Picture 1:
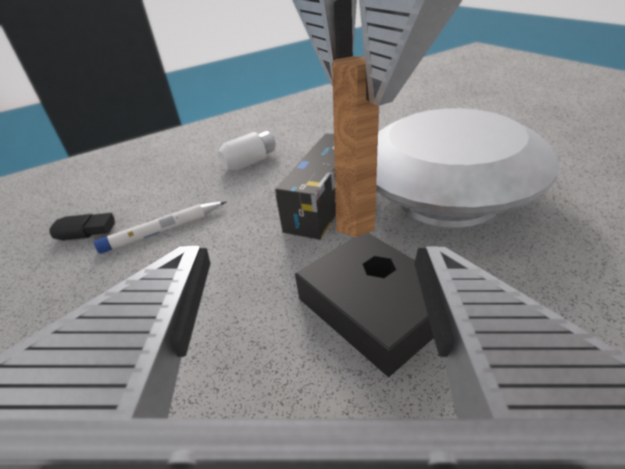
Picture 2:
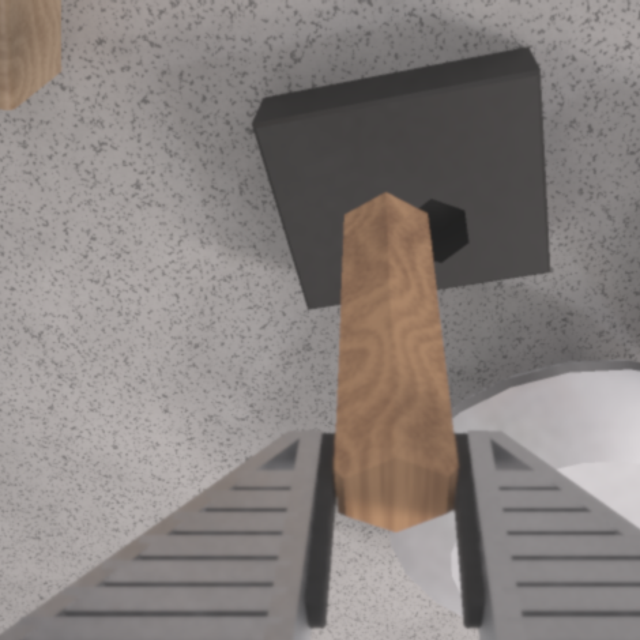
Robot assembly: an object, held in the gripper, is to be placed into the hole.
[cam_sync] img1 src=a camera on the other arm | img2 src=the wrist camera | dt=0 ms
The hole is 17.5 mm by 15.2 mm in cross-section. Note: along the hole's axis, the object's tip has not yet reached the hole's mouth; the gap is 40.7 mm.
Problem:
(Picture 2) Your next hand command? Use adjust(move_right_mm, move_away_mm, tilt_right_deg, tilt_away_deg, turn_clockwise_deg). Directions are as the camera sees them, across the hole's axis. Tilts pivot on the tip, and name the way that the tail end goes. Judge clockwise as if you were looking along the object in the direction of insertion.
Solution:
adjust(10.6, 20.6, -2, -4, -10)
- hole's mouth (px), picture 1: [379, 266]
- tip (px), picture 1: [355, 227]
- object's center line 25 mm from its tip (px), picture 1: [355, 169]
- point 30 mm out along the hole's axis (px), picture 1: [378, 217]
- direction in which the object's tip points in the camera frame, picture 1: [0.06, 0.83, 0.56]
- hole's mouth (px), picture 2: [436, 231]
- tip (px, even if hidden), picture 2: [386, 232]
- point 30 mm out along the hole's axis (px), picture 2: [441, 296]
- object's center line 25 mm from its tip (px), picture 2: [389, 314]
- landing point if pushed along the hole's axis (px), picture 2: [388, 150]
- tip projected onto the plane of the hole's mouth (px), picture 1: [358, 297]
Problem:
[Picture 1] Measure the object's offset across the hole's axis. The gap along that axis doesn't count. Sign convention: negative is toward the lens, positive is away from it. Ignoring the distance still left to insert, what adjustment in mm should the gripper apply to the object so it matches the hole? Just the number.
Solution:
21
